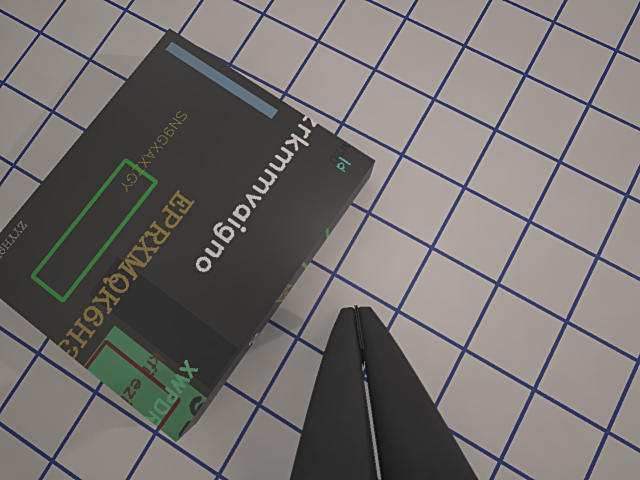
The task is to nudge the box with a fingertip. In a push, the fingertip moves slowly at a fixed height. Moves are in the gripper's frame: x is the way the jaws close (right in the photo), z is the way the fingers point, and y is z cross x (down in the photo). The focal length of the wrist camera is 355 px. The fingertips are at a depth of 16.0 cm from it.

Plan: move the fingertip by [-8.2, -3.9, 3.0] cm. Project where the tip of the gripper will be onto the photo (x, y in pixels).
[176, 217]

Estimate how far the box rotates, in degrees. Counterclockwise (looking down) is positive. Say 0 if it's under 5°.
0

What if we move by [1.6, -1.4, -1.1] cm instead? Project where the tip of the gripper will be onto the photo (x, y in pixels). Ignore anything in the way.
[396, 302]
